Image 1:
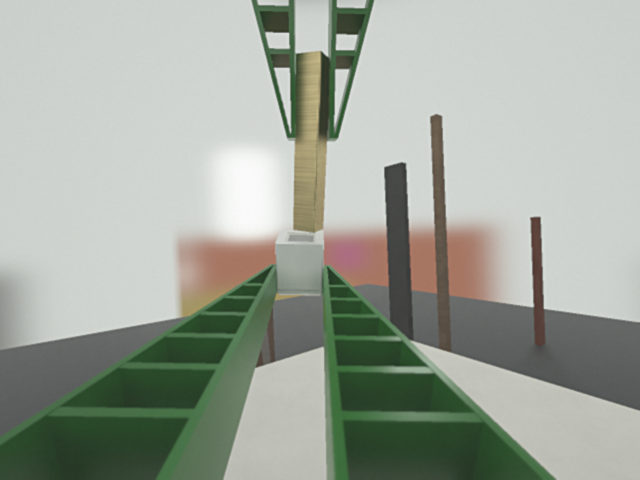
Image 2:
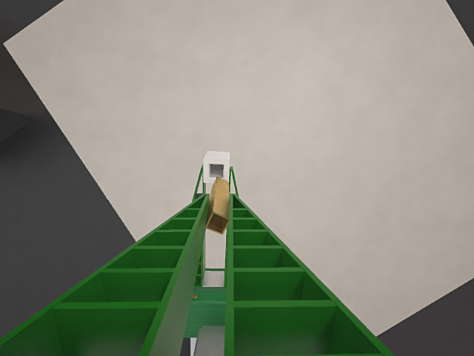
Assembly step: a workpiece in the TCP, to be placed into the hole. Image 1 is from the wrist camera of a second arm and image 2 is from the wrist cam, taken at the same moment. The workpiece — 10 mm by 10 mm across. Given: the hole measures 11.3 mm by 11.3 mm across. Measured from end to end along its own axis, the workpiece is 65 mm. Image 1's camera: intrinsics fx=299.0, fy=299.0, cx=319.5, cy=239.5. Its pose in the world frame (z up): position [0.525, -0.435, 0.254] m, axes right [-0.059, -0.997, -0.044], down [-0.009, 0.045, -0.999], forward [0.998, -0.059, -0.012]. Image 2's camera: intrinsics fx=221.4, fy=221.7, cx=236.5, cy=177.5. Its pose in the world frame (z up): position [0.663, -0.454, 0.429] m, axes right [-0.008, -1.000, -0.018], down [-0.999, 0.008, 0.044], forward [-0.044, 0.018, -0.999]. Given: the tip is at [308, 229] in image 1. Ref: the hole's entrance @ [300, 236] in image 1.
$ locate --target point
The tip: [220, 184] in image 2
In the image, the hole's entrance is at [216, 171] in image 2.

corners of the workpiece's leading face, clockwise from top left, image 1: [292, 230], [302, 225], [323, 228], [314, 232]
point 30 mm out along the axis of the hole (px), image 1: [300, 168]
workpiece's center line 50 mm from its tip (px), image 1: [312, 99]
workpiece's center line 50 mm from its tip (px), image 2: [218, 211]
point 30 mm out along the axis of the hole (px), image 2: [213, 186]
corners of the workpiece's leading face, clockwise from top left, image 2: [217, 176], [228, 181], [223, 192], [211, 187]
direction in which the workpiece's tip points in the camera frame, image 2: [-0.05, -0.28, 0.96]
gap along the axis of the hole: 6.1 mm
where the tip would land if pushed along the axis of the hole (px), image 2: [220, 181]
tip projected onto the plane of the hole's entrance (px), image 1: [308, 243]

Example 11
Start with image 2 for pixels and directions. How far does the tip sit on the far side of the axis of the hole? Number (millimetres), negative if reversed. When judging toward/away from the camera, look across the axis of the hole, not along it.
+8.0

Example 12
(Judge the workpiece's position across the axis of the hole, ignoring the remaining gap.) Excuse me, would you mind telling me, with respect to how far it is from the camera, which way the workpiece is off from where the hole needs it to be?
Too far from the camera

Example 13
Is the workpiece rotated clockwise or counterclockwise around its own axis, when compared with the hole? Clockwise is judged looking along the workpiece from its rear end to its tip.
clockwise

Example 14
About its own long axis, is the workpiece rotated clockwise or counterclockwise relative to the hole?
clockwise

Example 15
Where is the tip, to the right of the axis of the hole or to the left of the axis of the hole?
right

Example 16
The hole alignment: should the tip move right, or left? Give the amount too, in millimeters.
left, 4.5 mm

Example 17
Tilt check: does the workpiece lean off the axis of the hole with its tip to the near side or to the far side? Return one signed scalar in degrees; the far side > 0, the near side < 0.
+5

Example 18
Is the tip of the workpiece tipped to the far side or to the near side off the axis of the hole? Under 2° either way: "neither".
far side

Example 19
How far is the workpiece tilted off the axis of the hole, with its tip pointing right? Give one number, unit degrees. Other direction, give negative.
-1

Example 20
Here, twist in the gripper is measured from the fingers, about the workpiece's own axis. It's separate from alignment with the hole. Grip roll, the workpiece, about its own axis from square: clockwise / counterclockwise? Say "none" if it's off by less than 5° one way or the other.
clockwise

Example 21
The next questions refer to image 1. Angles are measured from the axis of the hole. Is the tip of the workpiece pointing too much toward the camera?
Yes

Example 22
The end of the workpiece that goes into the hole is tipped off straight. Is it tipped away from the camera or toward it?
toward

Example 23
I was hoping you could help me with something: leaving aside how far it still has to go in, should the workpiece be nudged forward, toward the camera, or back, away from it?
back
